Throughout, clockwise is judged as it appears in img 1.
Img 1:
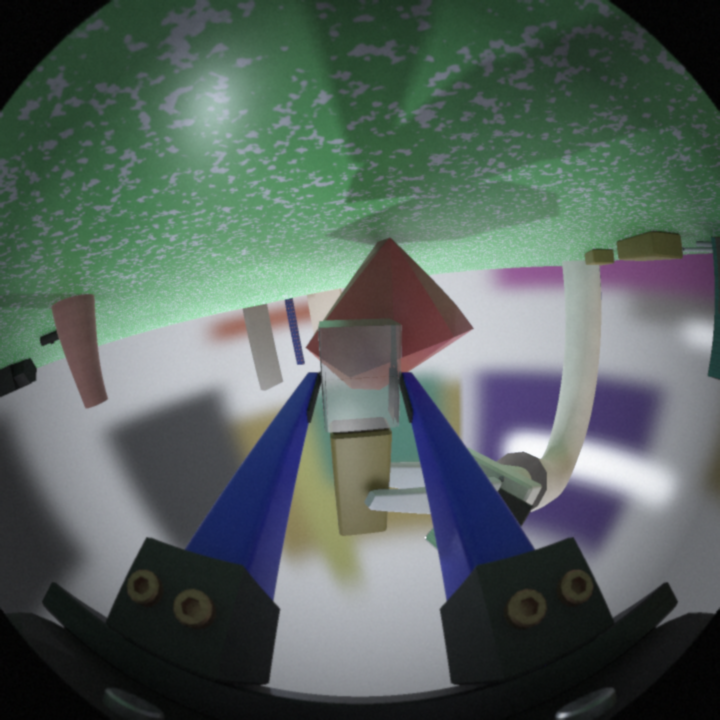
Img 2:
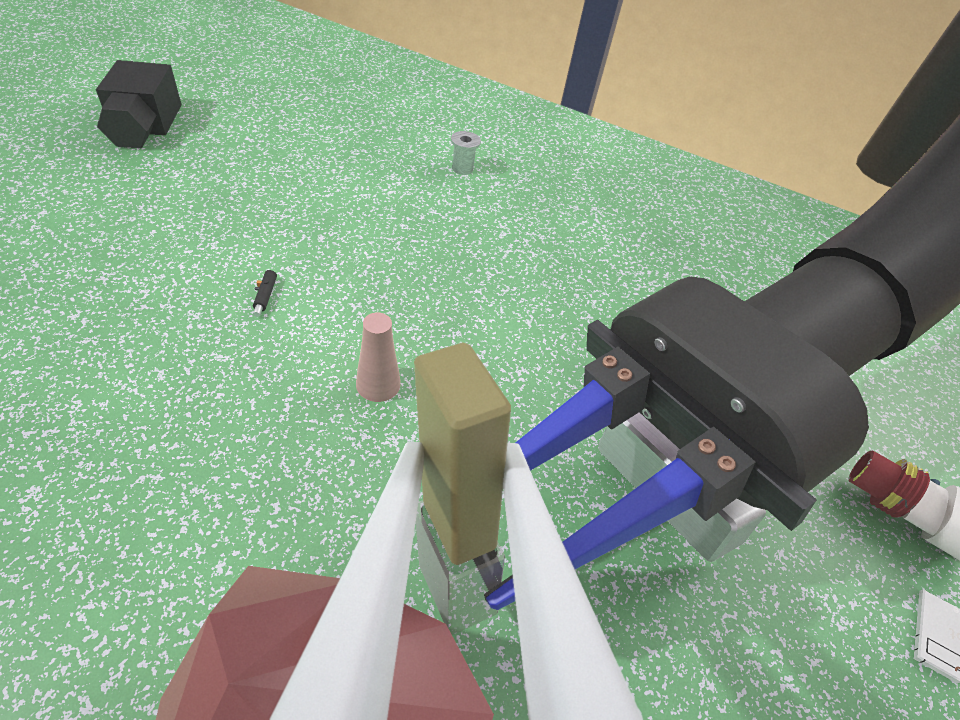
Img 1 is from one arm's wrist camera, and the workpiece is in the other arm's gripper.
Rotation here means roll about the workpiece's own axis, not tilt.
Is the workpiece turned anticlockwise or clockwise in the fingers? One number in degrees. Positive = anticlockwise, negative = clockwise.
-25
